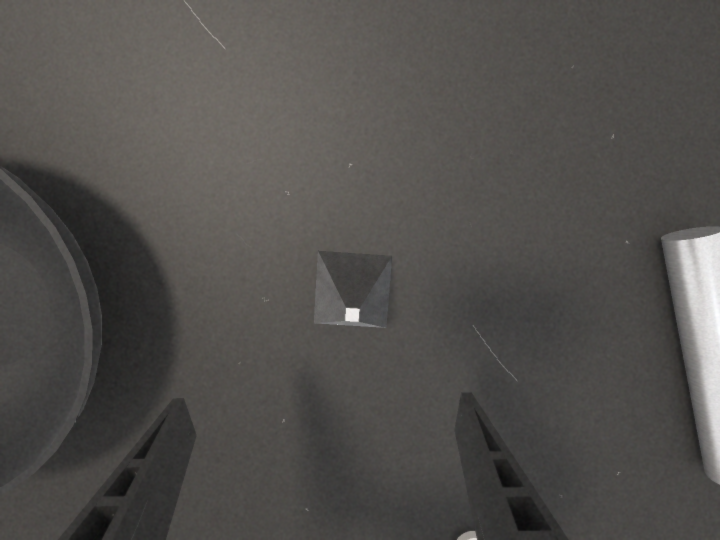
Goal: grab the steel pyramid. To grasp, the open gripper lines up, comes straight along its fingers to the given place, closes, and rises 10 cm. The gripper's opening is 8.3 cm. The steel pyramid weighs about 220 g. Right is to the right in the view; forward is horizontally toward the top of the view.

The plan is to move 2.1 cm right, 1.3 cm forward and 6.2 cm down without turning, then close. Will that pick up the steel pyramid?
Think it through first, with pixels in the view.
Open fingertips: (287, 324) and (470, 321)
Their height above the table: 2.3 cm
Way in: clear.
The fingers overlap it by 1.1 cm from their tips.
Width at the pads: 2.1 cm
Once gripped, the pads press on it about 20° from head-on.
Weight: about 220 g
Center of mass: (352, 295)
The pads can hold that.
Answer: Yes.

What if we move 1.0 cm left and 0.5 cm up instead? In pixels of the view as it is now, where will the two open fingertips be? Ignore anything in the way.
(152, 424) and (429, 419)

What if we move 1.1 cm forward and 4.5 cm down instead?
(231, 339) and (431, 336)

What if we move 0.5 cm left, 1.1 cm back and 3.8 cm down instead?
(215, 398) and (421, 394)

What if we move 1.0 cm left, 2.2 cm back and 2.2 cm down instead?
(188, 444) and (414, 440)

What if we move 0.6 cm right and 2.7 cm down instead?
(235, 382) and (456, 377)

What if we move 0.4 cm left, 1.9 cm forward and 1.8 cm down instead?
(194, 340) and (434, 336)
